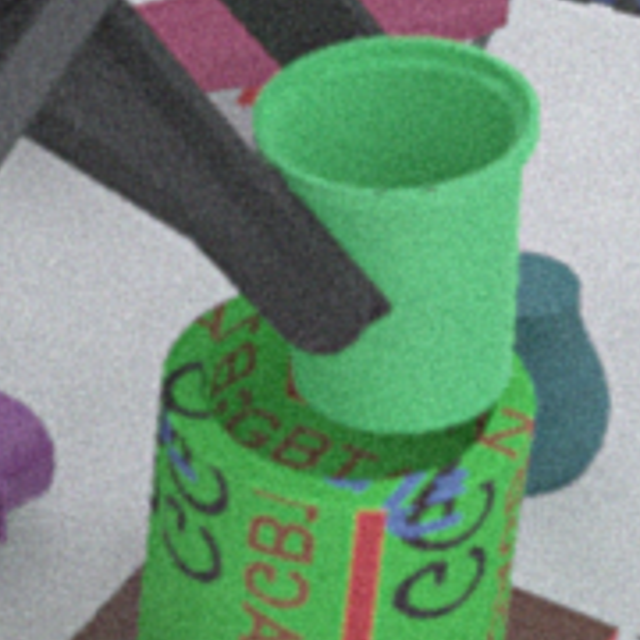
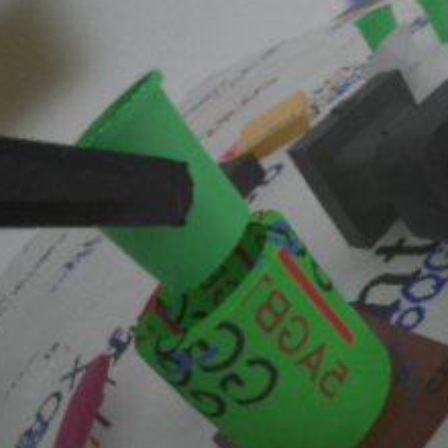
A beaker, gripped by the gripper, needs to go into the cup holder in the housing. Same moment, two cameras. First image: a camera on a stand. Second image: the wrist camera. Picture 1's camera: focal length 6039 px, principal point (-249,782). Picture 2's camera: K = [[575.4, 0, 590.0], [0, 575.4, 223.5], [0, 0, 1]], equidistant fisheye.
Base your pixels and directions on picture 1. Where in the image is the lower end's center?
(402,368)
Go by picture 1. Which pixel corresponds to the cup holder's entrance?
(347,388)
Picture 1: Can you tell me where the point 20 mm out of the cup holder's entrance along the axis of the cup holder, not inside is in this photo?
(365,234)
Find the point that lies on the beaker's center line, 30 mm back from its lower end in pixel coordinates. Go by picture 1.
(396,127)
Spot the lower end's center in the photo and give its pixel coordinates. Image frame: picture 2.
(207,246)
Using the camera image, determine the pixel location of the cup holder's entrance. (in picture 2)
(204,277)
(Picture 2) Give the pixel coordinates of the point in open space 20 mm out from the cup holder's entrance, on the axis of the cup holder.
(139,194)
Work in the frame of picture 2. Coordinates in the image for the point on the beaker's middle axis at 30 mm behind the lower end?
(103,131)
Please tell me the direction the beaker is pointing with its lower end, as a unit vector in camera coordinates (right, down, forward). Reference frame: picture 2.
[0.34, 0.66, 0.67]
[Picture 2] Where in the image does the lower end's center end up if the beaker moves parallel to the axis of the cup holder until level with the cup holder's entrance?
(216,258)
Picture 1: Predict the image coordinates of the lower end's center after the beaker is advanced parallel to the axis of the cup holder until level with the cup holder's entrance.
(399,391)
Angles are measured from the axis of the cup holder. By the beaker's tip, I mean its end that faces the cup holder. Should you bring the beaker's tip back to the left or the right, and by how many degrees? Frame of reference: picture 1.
The left, 6.7°
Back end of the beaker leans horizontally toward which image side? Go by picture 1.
Left
